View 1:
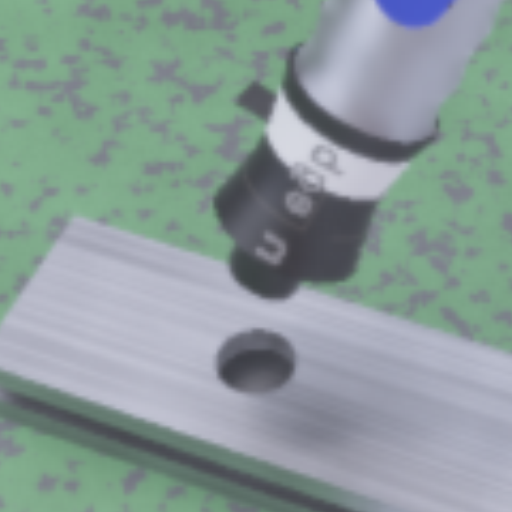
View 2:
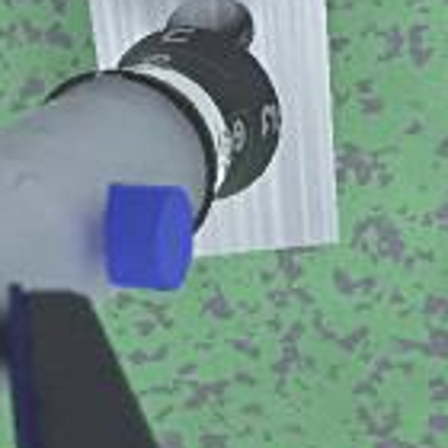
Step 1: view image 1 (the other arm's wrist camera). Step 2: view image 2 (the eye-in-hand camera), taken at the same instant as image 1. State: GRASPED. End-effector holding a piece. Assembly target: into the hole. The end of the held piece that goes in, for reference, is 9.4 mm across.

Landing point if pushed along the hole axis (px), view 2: [200, 25]
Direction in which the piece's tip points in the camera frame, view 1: [-0.42, 0.74, 0.52]
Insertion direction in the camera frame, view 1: [0.03, 0.65, 0.76]
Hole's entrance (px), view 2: [209, 32]
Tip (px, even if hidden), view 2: [214, 98]
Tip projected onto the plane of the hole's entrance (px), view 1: [267, 358]
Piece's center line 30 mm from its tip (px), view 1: [372, 78]
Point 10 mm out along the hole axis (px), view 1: [251, 311]
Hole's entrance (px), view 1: [255, 361]
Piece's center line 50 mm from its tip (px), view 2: [18, 238]

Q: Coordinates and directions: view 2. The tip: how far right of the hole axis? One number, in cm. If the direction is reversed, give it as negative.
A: -0.1

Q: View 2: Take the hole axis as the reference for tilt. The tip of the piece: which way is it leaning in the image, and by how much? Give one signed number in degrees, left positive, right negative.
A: -21°

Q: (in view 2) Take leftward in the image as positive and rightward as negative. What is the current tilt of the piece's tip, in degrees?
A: -21°
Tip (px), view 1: [261, 275]

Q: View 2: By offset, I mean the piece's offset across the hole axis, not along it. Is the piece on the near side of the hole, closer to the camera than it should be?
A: Yes

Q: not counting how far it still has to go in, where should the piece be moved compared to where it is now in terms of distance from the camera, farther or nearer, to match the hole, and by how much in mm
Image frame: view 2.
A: farther, 1 mm
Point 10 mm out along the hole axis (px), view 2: [218, 76]

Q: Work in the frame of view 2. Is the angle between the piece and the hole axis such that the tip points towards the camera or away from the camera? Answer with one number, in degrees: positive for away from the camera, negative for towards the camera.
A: 22

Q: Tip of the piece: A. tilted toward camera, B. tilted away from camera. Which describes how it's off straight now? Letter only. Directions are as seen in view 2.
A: B

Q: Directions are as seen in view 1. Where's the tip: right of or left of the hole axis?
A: Right

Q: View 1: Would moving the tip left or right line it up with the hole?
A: Left
